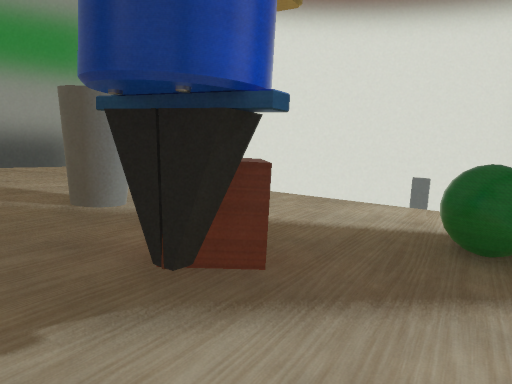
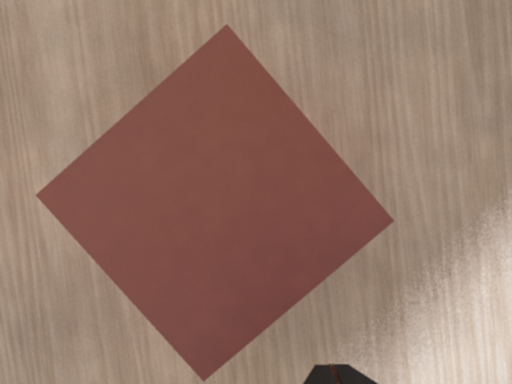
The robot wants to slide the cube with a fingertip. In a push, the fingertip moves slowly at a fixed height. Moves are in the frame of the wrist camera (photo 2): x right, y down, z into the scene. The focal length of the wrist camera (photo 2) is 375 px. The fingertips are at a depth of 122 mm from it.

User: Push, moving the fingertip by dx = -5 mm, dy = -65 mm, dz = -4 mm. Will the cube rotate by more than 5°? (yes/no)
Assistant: yes

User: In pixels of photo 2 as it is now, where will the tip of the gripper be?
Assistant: (317, 177)

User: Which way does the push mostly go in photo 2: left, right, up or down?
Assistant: up

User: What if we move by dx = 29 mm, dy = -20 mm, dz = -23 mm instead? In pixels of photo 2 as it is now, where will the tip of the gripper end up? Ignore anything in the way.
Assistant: (459, 346)
